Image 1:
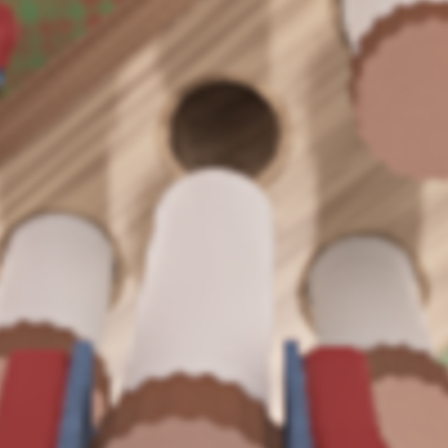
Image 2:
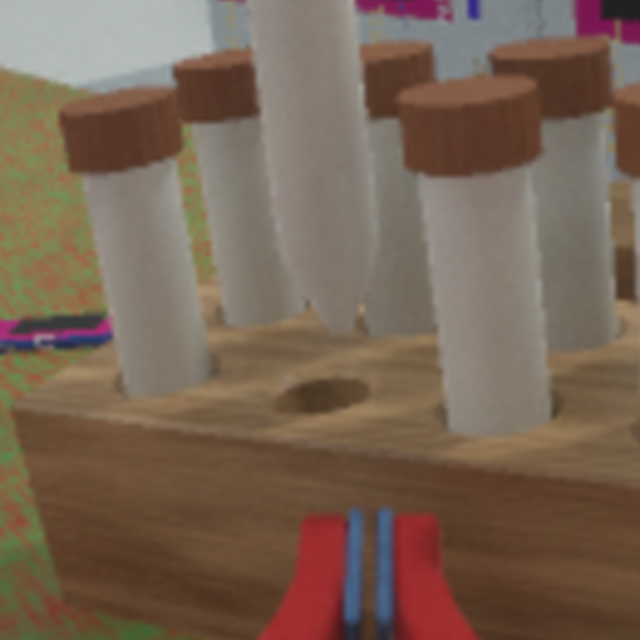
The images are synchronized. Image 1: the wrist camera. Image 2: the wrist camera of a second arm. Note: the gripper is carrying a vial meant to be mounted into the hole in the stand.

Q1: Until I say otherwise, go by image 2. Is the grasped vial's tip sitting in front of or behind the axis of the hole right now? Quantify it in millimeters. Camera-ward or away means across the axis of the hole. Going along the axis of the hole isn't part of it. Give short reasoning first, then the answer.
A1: Image 2: tip at (340, 330), hole at (320, 389)
Image 1: tip at (219, 190), hole at (224, 137)
Let g be the gap along the axis, d the offset away from image 2's camera, and s the offset to the right in image 2
s ≈ 4.4 mm
In image 2 it looks 8.4 mm out along the axis: 0.92 g + 0.4 d = 8.4
In image 1 it looks -0.9 mm across the axis (right is positive): 0.95 d - 0.3 s = -0.9
Solving: g = 8.9 mm, d = 0.4 mm
So: Behind, 0.4 mm
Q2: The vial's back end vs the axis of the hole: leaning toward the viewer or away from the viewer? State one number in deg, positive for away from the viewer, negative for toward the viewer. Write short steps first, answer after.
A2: If it were straight, the vial would be seen about 69° from end-on
It's seen about 67° from end-on
Its back end leans 69 - 67 = 2° toward the viewer, so its tip points away from the viewer
So: -2
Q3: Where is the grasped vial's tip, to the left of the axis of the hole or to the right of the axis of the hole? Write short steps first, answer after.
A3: Tip at (340, 330), hole at (320, 389)
Gap along the axis ≈ 9.0 mm
Pushed straight in, it lands at (348, 383)
Its miss has a component of 28.4 px to the right
Scale that way ≈ 6.4 px/mm
Offset = 28.4 / 6.4 = 4.4 mm
So: Right
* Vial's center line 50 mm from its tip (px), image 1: (201, 349)
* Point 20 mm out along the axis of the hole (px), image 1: (226, 187)
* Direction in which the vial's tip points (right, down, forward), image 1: [-0.03, -0.33, 0.94]
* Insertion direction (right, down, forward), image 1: [-0.08, -0.33, 0.94]
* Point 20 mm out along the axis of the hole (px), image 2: (302, 268)
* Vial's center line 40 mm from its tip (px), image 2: (308, 75)
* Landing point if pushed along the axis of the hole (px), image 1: (218, 168)
